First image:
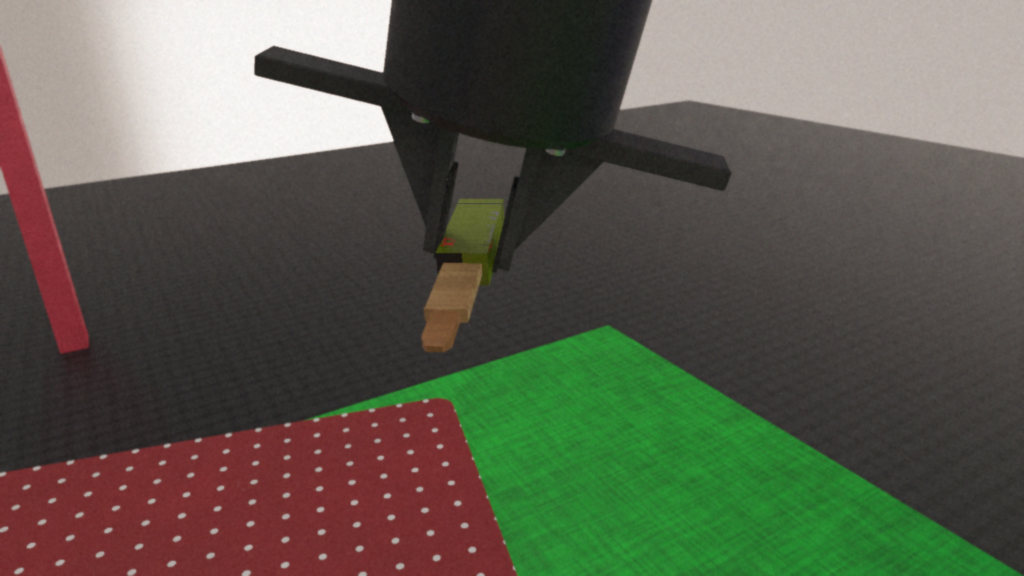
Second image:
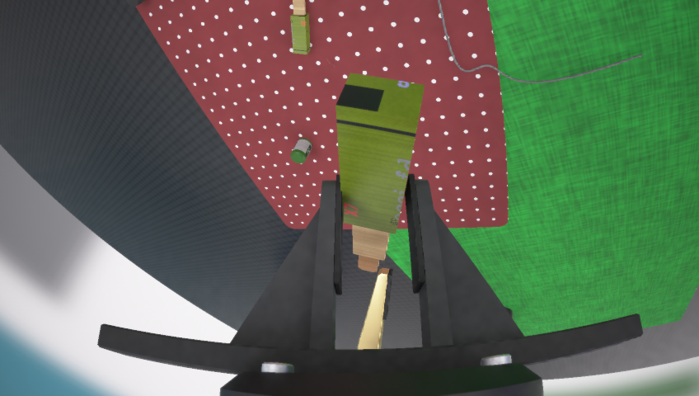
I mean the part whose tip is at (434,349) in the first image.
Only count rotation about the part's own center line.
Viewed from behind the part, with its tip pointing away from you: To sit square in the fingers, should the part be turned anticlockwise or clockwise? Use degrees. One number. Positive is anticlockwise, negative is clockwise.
15
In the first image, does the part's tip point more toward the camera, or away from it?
toward
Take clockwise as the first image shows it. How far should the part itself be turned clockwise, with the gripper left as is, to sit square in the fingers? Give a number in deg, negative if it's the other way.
15
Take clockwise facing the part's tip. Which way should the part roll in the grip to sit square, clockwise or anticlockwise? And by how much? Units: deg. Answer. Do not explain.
clockwise, 15°
